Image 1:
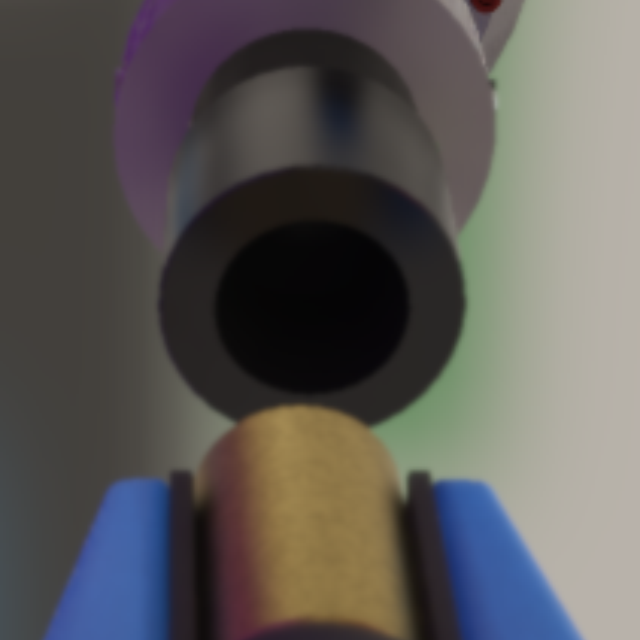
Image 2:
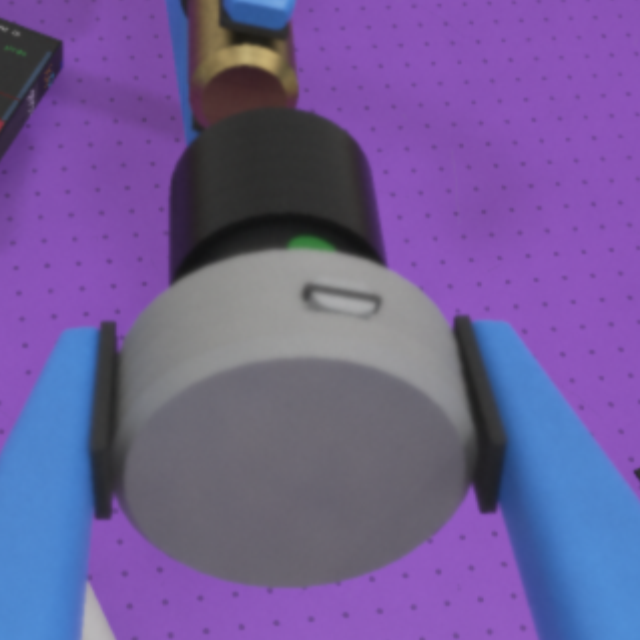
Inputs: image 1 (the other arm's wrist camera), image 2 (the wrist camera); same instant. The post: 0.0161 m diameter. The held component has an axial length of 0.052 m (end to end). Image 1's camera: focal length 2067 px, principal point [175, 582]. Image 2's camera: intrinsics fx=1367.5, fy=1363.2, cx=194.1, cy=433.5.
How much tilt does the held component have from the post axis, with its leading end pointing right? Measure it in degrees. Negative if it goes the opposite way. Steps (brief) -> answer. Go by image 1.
Leading end at [311, 309]
50 mm back along its center line: [301, 91]
If it were straight, that would be at [286, 87]
The difference has a component of 14.7 px right
At about 9.42 px/mm, that's 14.7 / 9.42 = 1.6 mm
Its back end leans asin(1.6 / 50) = 2° that way, so its leading end points left
=> -2

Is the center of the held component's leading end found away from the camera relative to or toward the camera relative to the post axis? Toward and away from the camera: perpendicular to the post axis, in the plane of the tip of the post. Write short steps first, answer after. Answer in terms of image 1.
Image 1: leading end at [311, 309], post at [295, 483]
Image 2: leading end at [271, 194], post at [243, 101]
Let g be the gap along the axis, d the offset away from image 1's camera, and s the offset to the right in image 1
s ≈ 2.8 mm
In image 1 it looks 14.9 mm out along the axis: 0.54 g - 0.84 d + 0.01 s = 14.9
In image 2 it looks 2.9 mm across the axis (right is positive): -0.91 d + 0.41 s = 2.9
Solving: g = 24.5 mm, d = -1.9 mm
=> toward

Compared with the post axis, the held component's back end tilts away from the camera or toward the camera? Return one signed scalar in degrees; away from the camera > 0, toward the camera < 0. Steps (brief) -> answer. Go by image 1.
Leading end at [311, 309]
50 mm back along its center line: [301, 91]
If it were straight, that would be at [286, 87]
The difference has a component of 4.7 px away from the camera
At about 8.91 px/mm, that's 4.7 / 8.91 = 0.5 mm
Its back end leans asin(0.5 / 50) = 1° that way, so its leading end points toward the camera
=> +1
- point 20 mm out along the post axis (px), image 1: [284, 357]
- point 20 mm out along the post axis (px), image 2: [248, 186]
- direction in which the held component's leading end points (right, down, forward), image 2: [-0.01, -0.71, 0.70]
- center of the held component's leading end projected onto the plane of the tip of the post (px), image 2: [263, 90]
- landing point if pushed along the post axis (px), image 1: [328, 459]
